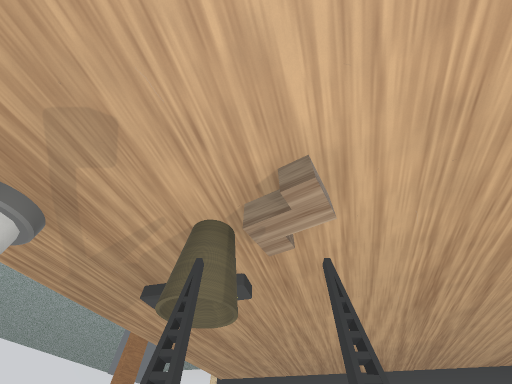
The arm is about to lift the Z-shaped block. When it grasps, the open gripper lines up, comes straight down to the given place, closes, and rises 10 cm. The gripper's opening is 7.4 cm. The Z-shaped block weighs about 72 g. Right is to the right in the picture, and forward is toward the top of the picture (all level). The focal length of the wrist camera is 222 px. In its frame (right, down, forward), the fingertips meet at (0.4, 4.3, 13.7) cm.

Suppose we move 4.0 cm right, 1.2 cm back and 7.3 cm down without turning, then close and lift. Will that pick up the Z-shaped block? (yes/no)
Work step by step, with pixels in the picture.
Open fingertips: (265, 198) and (348, 197)
Their height above the table: 1.7 cm
Way in: clear.
The fingers overlap it by 1.5 cm from their tips.
Width at the pads: 4.3 cm
Once gripped, the pads press on it about 30° from head-on.
Weight: about 72 g
Center of mass: (286, 210), 2.2 cm horizontally from the middle of where it's gripped
The pads can hold that.
Answer: yes

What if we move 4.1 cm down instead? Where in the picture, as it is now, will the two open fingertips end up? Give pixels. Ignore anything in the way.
(213, 213) and (311, 212)

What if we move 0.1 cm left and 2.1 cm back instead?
(206, 277) and (315, 277)

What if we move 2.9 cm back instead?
(209, 284) and (315, 284)

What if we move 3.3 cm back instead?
(210, 286) and (314, 287)
